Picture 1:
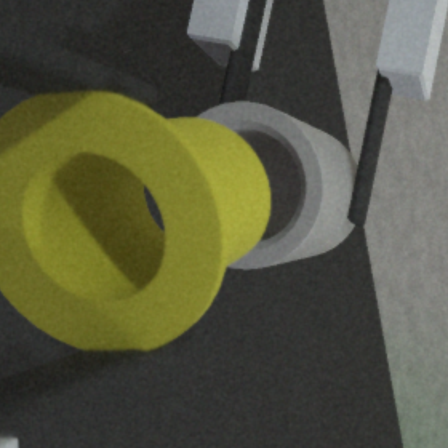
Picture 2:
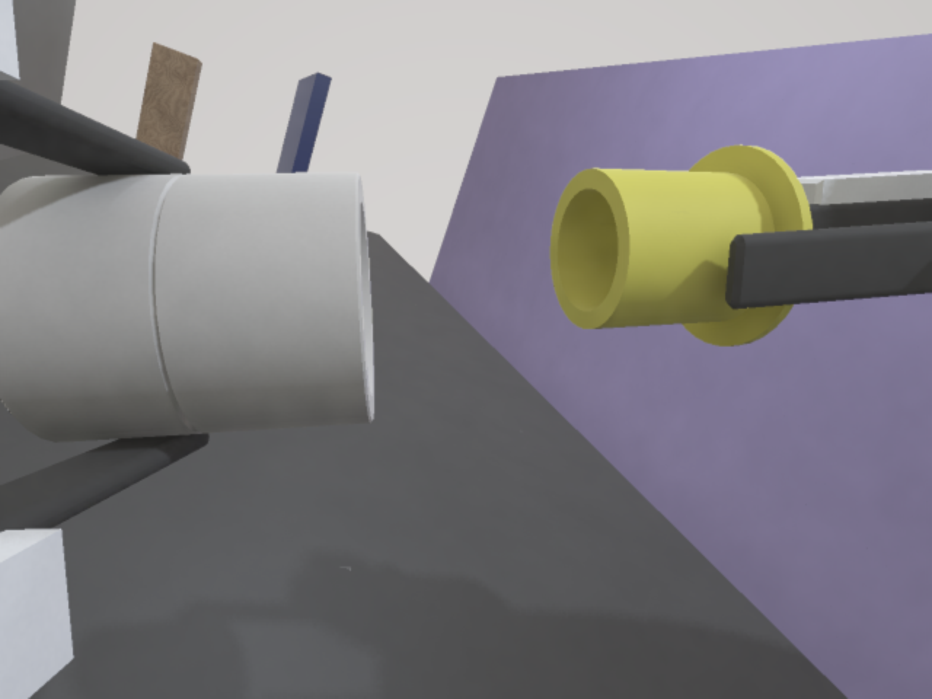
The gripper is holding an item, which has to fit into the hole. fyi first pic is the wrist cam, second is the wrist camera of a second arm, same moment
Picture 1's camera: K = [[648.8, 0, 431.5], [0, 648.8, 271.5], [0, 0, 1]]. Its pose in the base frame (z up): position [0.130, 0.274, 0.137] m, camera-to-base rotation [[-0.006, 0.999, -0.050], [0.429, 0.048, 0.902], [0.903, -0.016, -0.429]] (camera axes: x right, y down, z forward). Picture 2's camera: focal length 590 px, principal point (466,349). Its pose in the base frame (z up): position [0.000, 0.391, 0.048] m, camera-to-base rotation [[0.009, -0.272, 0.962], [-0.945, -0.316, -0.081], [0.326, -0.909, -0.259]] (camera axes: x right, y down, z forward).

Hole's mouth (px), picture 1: (242,186)
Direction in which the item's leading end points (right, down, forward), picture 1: [0.13, -0.27, 0.95]
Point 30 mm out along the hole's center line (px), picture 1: (186,180)
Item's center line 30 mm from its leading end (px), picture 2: (718,248)
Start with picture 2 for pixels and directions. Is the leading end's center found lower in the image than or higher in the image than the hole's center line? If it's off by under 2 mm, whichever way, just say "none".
Higher
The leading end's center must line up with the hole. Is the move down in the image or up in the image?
Down
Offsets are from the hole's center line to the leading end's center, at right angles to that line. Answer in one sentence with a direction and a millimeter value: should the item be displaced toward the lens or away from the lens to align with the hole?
It should be displaced 2.2 mm toward the lens.
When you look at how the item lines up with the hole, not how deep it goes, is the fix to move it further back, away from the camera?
No
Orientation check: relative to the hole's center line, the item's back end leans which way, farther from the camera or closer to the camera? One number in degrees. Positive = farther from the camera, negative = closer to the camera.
11
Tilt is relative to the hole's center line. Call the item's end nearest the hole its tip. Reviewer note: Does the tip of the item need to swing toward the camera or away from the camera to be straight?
The tip needs to swing 11° away from the camera.
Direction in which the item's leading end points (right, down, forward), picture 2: [-0.95, 0.06, -0.30]
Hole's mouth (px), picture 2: (367,300)
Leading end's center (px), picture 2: (584,250)
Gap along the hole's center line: 0.0399 m
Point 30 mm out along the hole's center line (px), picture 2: (535,293)
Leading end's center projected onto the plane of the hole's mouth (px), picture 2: (365,257)
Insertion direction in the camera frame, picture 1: [0.10, -0.09, 0.99]
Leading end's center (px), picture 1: (198,194)
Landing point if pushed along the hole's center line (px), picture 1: (269,199)
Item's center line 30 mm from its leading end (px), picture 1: (103,225)
